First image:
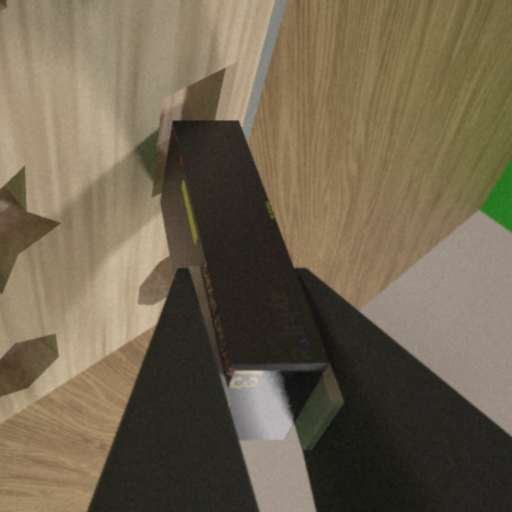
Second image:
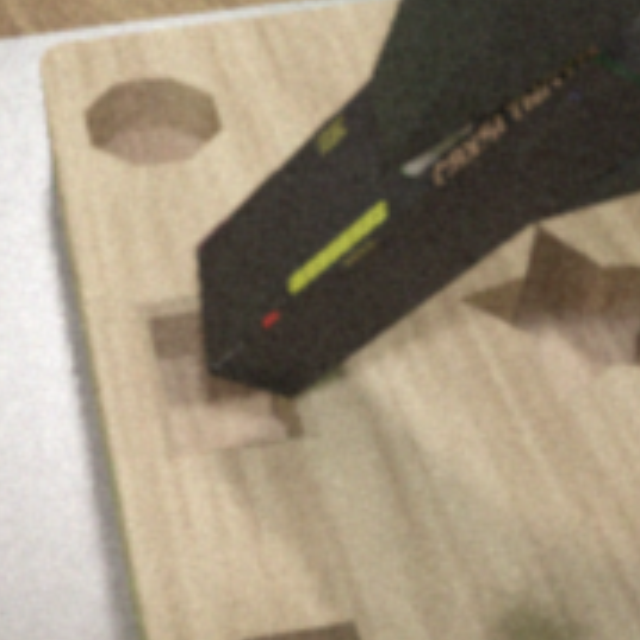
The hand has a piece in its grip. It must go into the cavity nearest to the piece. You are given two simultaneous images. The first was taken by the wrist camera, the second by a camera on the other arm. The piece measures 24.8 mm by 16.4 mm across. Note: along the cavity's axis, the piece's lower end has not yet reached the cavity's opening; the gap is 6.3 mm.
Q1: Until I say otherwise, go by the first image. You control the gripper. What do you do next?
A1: Tilt the piece's back end 18 degrees up in the image and 29 degrees farther from the camera, pivoting on its leading end. Twist it 6 degrees counterclockwise, as seen from its back end. Move the piece 5 mm up in the image. Then slide it straight in.
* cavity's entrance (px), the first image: (192, 134)
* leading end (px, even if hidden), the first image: (196, 162)
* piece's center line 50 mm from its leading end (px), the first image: (233, 303)
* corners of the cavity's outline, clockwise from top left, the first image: (167, 103), (231, 71), (212, 159), (157, 190)
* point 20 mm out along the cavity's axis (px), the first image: (244, 178)
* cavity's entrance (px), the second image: (222, 366)
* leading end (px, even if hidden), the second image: (239, 324)
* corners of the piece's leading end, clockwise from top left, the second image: (195, 254), (268, 280), (285, 397), (207, 373)
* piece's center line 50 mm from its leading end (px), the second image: (461, 137)
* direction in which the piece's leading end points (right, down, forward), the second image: [-0.52, 0.54, 0.66]
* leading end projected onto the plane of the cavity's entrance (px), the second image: (238, 348)
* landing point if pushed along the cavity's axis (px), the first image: (181, 148)
